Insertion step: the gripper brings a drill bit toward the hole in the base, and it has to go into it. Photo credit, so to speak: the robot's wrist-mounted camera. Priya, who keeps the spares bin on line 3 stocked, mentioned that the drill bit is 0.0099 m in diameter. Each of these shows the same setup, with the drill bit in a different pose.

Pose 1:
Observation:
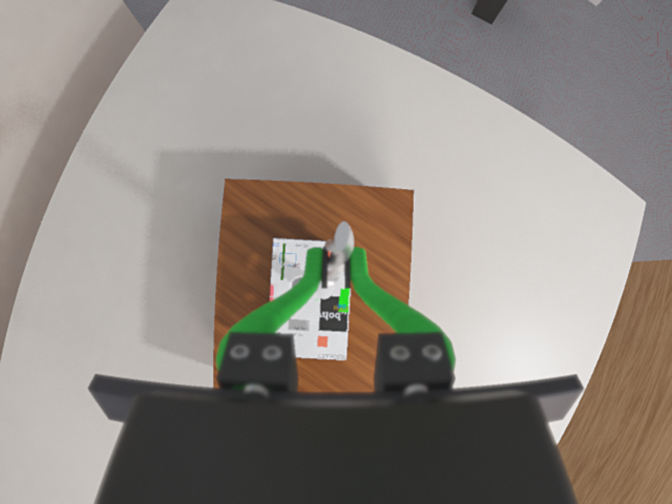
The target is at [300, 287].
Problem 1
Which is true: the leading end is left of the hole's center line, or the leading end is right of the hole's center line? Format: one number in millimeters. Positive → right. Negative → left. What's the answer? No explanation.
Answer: 14.6

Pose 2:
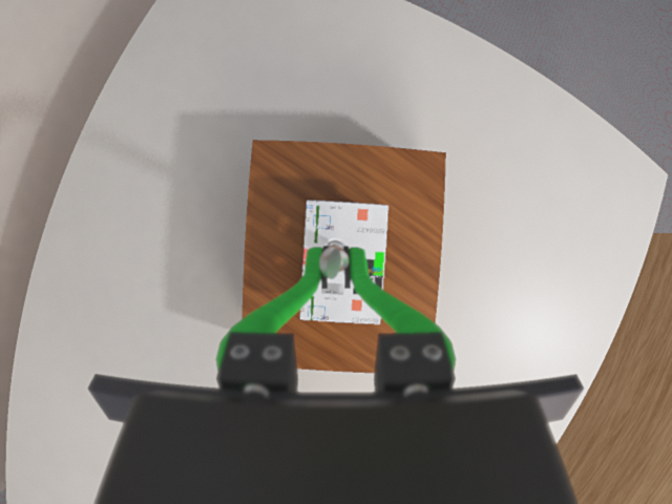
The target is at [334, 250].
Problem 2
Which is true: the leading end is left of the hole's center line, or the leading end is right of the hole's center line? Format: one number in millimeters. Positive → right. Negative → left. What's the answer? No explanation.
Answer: 0.0

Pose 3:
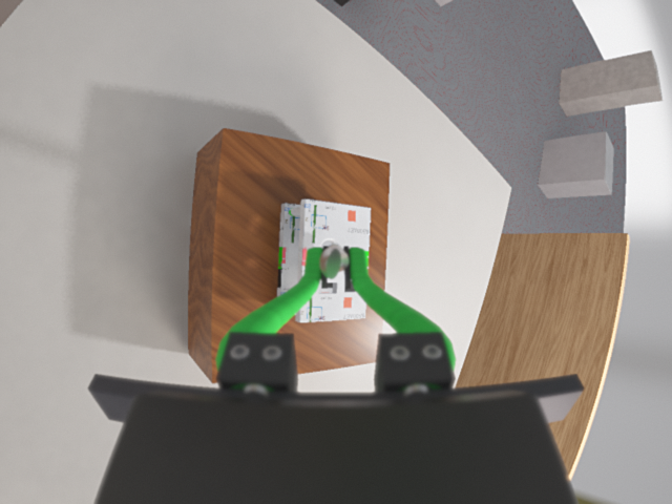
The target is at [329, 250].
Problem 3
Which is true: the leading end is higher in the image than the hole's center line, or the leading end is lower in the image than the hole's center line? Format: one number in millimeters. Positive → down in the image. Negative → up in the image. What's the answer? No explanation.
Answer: 0.2

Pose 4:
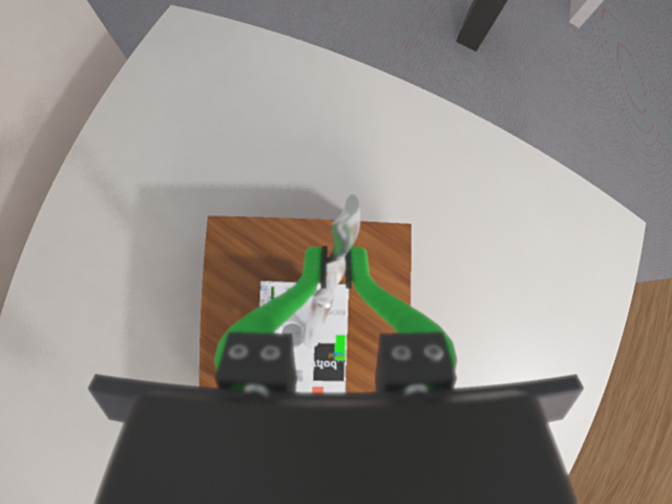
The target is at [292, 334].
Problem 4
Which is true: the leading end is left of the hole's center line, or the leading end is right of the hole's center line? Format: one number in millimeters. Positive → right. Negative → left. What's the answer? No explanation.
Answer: 10.3

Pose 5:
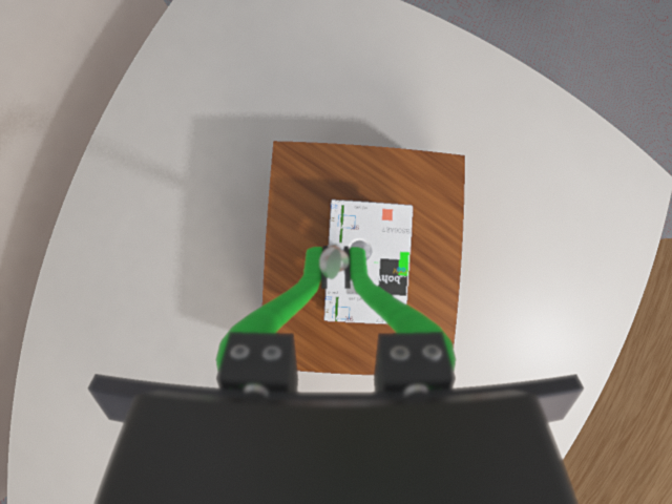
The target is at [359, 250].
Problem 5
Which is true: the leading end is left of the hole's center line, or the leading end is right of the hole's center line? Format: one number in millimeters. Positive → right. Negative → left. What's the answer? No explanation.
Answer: -15.4

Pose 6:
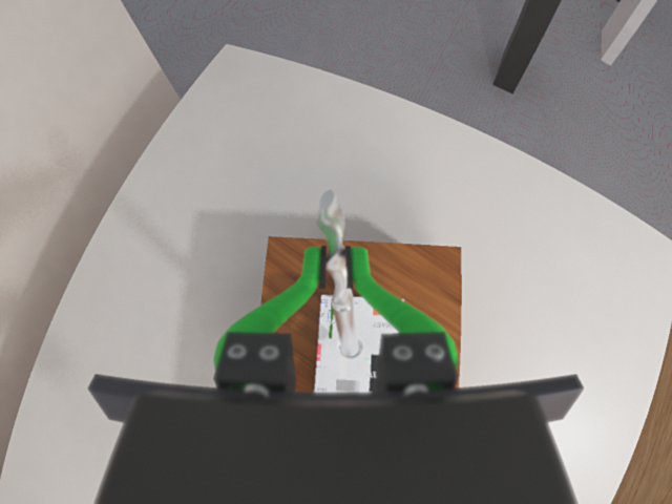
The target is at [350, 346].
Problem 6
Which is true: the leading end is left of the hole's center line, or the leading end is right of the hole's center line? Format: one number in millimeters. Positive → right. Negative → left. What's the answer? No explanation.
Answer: -0.1

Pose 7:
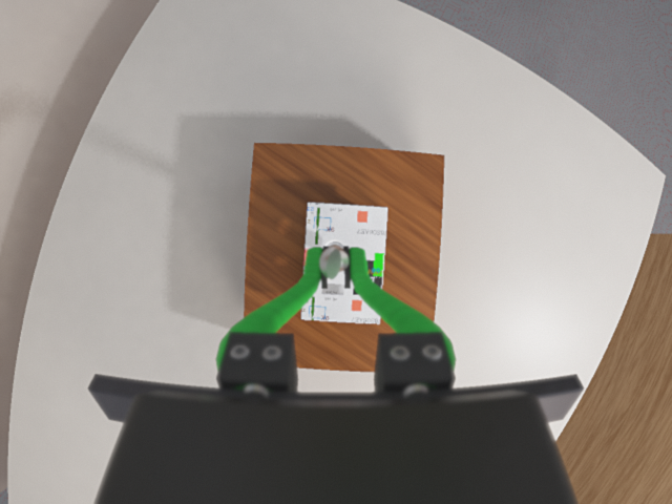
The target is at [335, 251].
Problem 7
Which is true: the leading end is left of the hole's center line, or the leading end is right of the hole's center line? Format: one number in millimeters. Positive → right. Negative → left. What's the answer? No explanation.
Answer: -0.3

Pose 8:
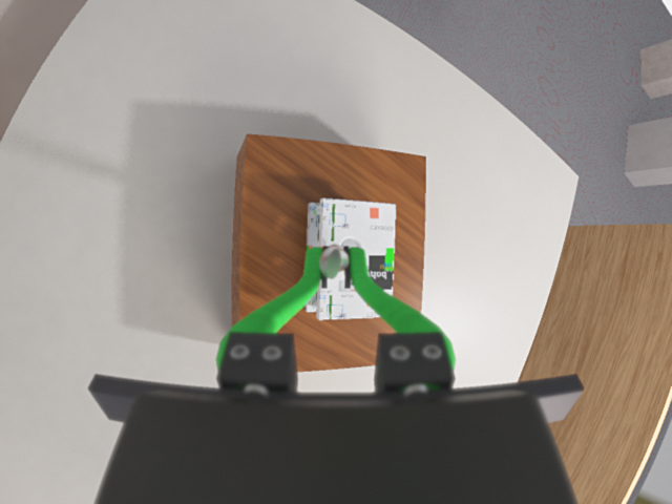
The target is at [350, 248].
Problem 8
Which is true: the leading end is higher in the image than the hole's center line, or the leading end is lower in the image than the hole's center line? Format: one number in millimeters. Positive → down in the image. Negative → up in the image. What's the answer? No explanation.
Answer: 2.2
